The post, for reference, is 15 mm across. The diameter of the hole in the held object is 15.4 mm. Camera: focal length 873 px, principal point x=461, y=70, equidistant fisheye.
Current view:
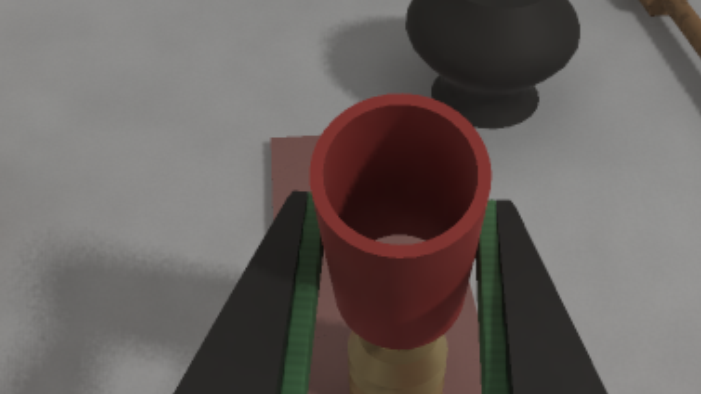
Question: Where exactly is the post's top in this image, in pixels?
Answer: x=398, y=331
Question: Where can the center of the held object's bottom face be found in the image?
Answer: x=399, y=286
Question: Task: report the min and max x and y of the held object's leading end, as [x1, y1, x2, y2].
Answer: [334, 226, 465, 350]
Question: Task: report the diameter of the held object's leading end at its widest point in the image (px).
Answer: 132 px
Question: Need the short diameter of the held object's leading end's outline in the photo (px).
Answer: 123 px
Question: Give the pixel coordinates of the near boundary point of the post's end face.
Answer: x=397, y=364
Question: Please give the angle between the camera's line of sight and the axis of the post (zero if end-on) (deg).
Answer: 36°
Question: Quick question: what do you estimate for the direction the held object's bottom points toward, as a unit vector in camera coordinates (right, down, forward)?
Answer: [-0.06, 0.53, 0.84]
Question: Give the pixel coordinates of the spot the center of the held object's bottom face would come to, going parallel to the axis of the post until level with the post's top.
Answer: x=398, y=332
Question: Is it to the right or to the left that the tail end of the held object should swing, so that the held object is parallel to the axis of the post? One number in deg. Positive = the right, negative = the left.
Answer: +1
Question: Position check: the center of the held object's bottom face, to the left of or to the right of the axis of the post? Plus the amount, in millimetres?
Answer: 0.0 mm
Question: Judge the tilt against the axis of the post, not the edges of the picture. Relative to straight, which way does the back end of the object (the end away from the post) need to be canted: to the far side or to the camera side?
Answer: Far side
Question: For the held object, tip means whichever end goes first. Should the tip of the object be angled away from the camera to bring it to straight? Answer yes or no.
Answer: no
